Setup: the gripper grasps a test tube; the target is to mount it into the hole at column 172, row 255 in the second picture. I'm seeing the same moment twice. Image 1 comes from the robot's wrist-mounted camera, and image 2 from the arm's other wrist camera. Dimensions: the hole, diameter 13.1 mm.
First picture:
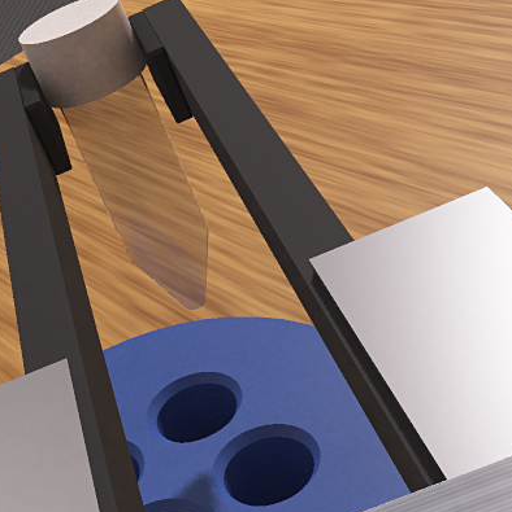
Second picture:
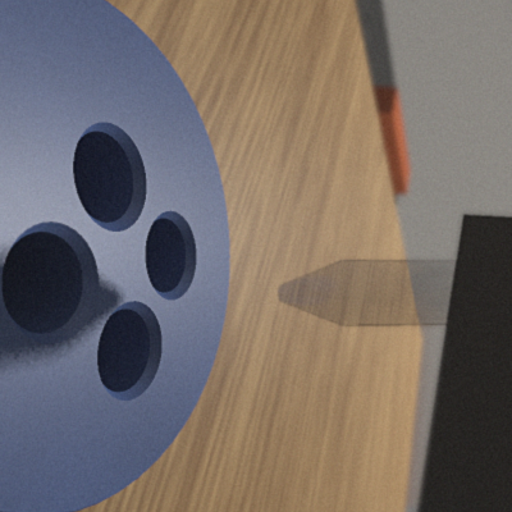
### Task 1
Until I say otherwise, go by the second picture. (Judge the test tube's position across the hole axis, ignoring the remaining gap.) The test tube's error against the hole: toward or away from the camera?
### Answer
Away
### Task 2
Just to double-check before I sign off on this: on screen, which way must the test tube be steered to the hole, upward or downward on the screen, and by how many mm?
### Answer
Upward, 6.0 mm
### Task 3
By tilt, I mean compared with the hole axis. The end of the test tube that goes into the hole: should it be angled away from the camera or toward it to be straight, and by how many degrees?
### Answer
Away from the camera, 4°
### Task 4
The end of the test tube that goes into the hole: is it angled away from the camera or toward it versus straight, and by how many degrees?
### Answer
Toward the camera, 4°
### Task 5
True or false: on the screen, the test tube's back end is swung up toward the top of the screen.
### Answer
True
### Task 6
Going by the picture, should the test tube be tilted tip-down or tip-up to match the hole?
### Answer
tip-up
